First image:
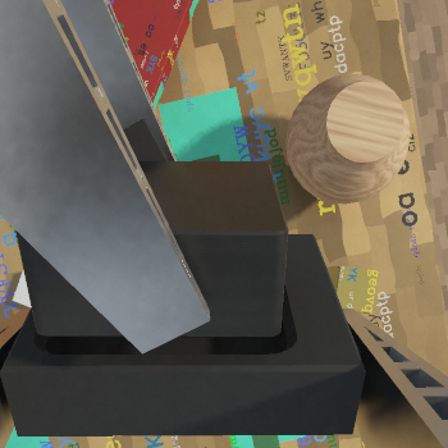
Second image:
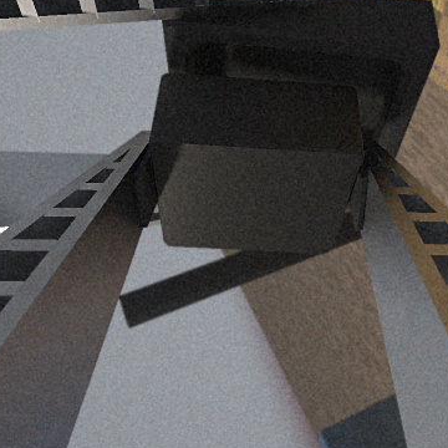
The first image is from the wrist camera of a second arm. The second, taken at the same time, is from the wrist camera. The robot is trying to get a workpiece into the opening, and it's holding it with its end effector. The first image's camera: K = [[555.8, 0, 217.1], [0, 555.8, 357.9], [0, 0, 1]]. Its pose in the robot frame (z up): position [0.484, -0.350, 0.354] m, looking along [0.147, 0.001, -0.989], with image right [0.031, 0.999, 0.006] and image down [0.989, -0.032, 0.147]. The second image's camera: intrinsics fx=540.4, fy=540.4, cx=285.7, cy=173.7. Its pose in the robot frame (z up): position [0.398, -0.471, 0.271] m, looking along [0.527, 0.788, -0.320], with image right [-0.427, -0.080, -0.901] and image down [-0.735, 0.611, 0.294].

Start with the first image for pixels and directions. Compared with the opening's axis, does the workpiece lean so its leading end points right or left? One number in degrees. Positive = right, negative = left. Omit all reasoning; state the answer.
0
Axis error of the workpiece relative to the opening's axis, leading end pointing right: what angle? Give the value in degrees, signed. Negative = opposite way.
0
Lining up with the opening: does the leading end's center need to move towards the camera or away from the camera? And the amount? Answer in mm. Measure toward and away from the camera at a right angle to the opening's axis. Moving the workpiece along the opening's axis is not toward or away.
away, 9.4 mm
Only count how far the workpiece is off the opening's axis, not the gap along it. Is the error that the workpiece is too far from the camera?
No
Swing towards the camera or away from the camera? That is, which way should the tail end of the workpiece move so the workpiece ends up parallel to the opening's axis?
towards
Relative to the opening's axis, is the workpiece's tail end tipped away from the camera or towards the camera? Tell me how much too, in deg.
away, 3°
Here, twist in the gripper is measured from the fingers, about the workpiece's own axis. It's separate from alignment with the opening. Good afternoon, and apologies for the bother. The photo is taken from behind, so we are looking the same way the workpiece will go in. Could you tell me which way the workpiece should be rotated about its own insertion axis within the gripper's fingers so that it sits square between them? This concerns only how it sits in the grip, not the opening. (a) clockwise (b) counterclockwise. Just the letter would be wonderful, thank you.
b
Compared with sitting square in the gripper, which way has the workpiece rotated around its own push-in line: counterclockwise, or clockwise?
It has rotated clockwise, by 4 degrees.
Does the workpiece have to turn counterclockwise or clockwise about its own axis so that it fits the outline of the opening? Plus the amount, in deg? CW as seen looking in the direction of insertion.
counterclockwise, 1°
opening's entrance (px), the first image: (171, 287)
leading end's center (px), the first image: (167, 283)
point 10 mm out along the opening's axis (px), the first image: (169, 249)
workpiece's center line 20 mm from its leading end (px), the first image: (162, 195)
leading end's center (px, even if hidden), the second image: (255, 141)
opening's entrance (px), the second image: (290, 127)
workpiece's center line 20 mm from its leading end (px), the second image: (252, 202)
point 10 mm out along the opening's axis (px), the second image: (289, 155)
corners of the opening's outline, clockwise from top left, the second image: (191, 46), (407, 66), (364, 188), (201, 173)
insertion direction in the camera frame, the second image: [0.05, -0.81, 0.59]
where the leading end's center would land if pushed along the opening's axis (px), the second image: (257, 124)
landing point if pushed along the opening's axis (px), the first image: (168, 307)
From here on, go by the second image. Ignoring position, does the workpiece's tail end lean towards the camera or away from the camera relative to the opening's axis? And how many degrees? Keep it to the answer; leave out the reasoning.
0°
